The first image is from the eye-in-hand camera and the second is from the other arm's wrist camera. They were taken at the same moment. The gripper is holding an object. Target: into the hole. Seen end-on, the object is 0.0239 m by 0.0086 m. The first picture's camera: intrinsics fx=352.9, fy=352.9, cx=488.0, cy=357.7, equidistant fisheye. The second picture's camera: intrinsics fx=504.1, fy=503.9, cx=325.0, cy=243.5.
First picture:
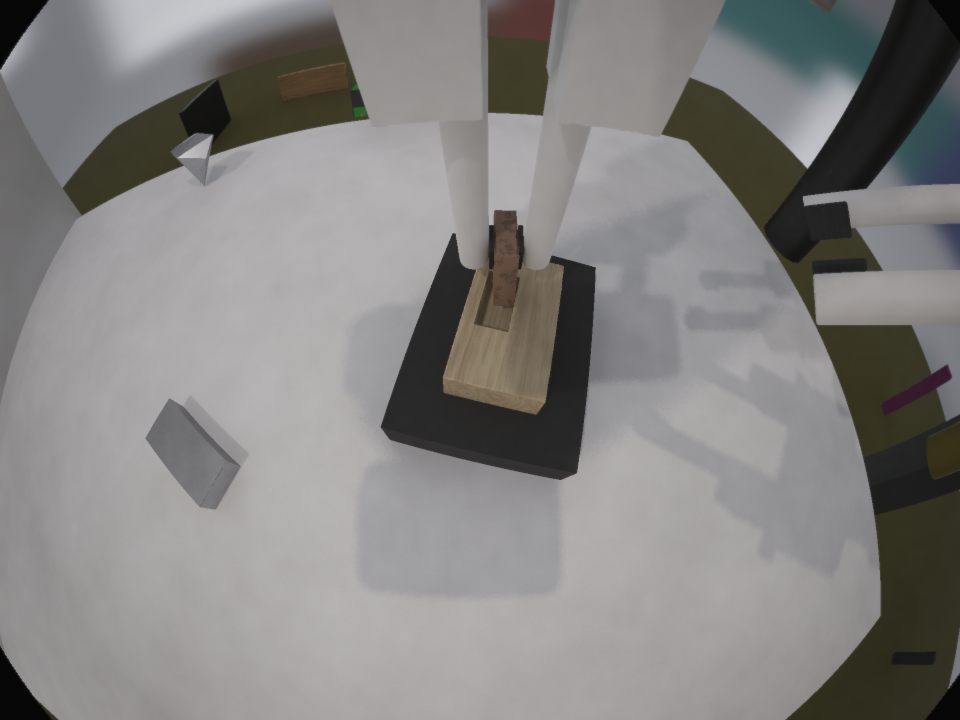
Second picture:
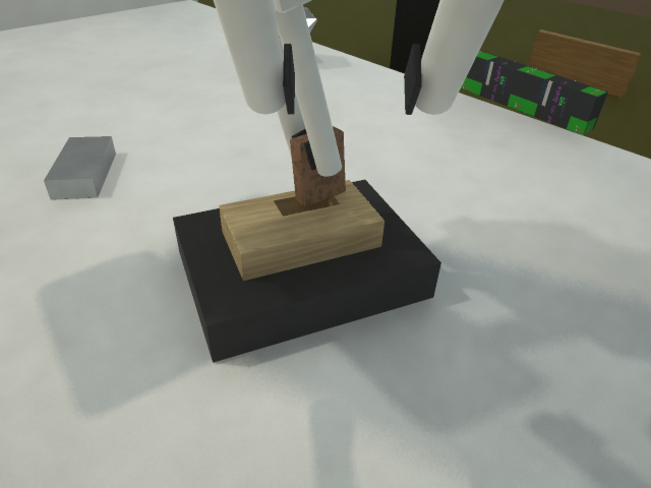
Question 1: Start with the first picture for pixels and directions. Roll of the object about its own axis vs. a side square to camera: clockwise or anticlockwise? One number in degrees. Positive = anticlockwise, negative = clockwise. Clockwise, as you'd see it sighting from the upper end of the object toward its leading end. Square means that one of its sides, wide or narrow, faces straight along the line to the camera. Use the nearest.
3
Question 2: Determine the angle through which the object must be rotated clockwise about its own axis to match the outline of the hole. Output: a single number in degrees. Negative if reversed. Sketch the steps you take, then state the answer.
Across its leading end, its midline runs from [495, 283] to [511, 283]
Matched to the hole, that would run from [495, 282] to [511, 285]
So it's rolled about 12° anticlockwise
Answer: 12
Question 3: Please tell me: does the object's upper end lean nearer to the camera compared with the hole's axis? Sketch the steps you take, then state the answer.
If it were straight, the object would be seen about 39° from end-on
It's seen about 37° from end-on
Its upper end leans 39 - 37 = 2° nearer to the camera, so its leading end points further from the camera
Answer: Yes
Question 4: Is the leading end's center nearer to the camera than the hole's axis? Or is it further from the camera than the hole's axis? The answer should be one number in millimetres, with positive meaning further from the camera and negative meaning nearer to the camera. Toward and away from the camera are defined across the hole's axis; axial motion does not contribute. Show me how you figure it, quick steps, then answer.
The first picture: leading end at [503, 283], hole at [498, 299]
The second picture: leading end at [321, 196], hole at [306, 202]
Let g be the gap along the axis, d the offset away from the first picture's camera, and s the offset to the right in the first picture
s ≈ 0.8 mm
In the first picture it looks 7.2 mm out along the axis: 0.59 g + 0.8 d = 7.2
In the second picture it looks 7.1 mm across the axis (right is positive): 0.92 d + 0.39 s = 7.1
Solving: g = 2.2 mm, d = 7.4 mm
Answer: 7.4
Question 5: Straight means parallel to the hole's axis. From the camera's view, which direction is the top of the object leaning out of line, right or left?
Left
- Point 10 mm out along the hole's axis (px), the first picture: [501, 285]
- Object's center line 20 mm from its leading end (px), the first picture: [504, 253]
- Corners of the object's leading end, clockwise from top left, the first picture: [494, 263], [510, 264], [512, 305], [495, 305]
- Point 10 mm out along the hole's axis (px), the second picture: [306, 185]
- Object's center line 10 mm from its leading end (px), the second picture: [319, 178]
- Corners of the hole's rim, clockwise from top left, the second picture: [273, 200], [328, 189], [339, 204], [282, 216]
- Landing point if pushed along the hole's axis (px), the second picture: [321, 200]
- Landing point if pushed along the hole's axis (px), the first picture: [502, 286]
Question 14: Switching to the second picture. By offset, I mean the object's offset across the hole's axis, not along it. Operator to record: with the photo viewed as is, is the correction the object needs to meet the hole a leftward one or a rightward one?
Leftward
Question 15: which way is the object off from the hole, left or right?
right
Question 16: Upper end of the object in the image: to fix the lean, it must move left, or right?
right
